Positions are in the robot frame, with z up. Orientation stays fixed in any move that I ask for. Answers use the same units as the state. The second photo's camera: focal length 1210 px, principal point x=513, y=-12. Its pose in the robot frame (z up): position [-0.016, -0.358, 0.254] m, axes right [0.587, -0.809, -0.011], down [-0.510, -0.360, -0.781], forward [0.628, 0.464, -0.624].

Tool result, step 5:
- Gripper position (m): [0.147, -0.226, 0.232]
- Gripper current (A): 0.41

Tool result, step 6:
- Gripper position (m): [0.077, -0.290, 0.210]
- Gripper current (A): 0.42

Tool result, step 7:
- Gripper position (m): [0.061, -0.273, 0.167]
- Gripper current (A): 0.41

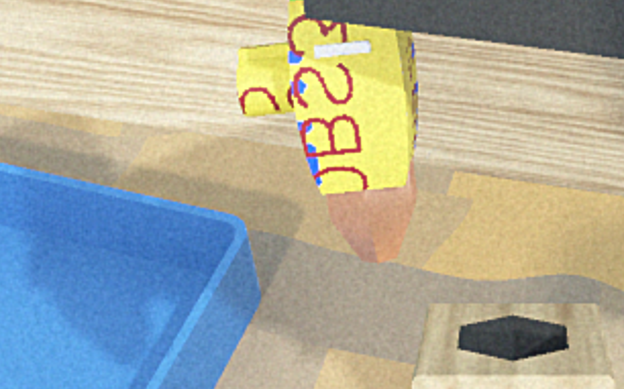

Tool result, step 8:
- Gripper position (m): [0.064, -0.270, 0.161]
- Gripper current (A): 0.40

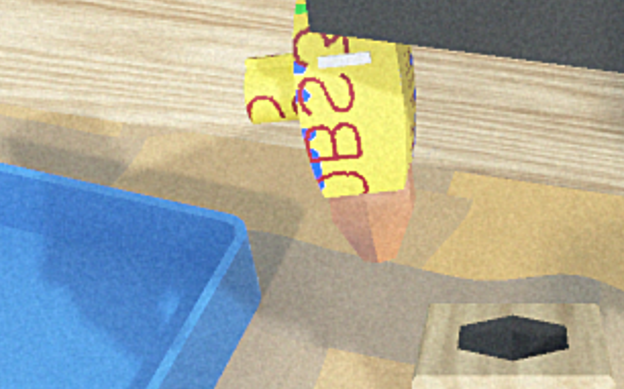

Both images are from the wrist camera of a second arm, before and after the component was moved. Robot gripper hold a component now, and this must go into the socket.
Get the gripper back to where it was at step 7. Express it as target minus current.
[-0.003, -0.003, 0.006]

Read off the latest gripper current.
0.40 A

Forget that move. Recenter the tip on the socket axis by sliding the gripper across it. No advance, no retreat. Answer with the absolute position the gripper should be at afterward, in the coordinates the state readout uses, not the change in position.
[0.056, -0.297, 0.176]
